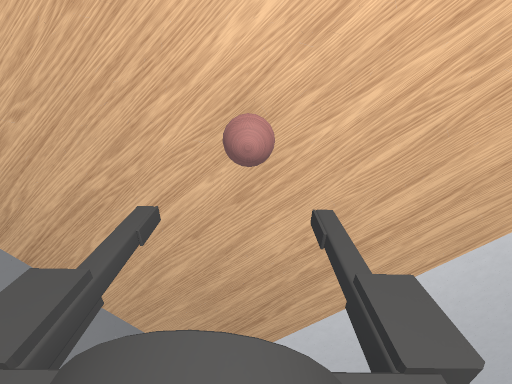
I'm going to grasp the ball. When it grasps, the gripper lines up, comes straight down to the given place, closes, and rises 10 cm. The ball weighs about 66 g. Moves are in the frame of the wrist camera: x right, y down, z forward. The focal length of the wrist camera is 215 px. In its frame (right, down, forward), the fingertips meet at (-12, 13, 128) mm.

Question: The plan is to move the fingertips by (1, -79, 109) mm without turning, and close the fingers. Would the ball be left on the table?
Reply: No

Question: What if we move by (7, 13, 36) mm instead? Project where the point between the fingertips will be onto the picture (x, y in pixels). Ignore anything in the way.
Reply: (249, 227)

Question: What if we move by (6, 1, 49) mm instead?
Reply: (248, 209)

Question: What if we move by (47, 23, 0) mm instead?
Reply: (314, 253)

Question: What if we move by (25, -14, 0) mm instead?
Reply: (278, 190)

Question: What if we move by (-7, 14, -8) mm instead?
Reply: (221, 241)

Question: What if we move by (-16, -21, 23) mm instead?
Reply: (215, 180)

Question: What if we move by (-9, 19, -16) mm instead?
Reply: (215, 254)
